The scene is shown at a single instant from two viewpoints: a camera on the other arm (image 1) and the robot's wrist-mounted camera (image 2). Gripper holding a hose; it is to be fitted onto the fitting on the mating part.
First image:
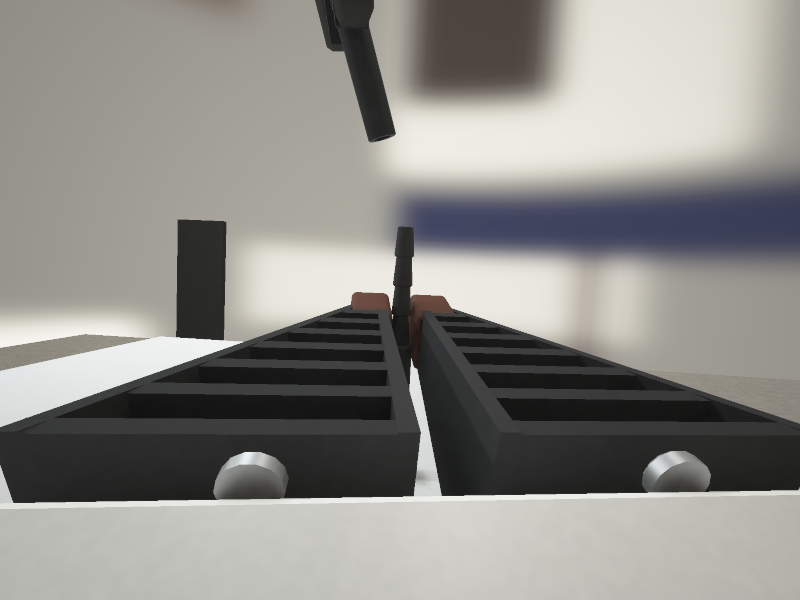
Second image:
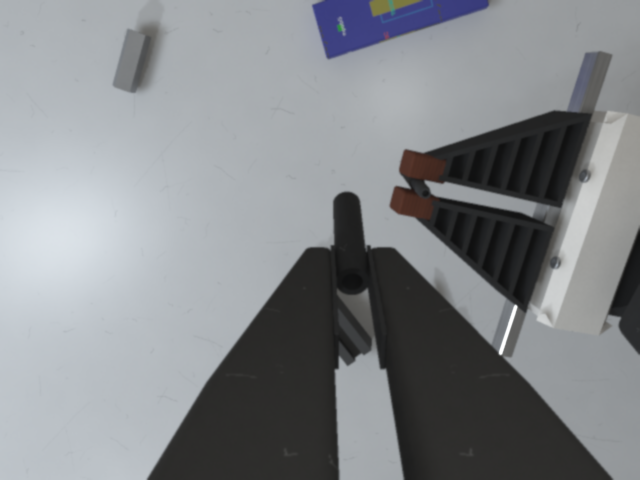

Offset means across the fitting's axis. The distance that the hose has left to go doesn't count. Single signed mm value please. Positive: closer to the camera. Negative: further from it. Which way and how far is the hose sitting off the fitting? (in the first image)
-25.1
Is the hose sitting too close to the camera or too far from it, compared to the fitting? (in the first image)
Too far
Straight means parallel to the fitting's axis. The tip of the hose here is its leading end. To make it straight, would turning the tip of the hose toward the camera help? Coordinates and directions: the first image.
Yes
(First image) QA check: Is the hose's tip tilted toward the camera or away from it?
The tip is tilted 9° away from the camera.
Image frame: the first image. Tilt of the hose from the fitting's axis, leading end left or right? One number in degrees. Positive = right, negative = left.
18
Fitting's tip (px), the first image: (405, 227)
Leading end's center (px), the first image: (382, 138)
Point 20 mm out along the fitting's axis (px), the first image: (410, 135)
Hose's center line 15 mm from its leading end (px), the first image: (367, 81)
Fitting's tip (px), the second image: (425, 193)
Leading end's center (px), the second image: (346, 203)
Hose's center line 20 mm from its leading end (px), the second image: (349, 240)
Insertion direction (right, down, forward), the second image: [0.06, -0.22, 0.97]
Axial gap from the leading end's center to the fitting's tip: 26.4 mm
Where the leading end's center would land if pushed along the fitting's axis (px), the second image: (347, 190)
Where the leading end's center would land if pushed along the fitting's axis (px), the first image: (378, 232)
